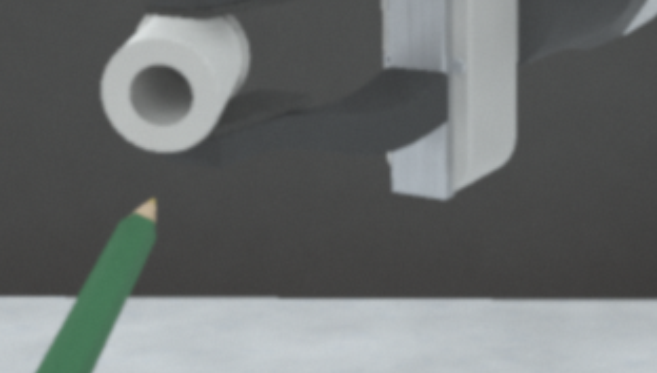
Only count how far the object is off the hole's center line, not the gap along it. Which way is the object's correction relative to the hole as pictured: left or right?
Right
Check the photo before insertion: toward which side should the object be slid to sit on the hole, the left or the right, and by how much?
The right, 3.5 mm
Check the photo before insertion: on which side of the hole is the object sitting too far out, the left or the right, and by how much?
The left, 3.5 mm
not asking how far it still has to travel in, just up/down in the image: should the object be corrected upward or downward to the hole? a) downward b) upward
b
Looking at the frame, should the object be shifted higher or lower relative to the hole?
Higher
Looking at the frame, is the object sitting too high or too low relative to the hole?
Too low
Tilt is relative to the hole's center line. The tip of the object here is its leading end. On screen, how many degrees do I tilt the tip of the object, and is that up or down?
2°, down
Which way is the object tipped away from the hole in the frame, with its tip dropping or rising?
rising
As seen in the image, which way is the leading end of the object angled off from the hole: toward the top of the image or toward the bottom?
top
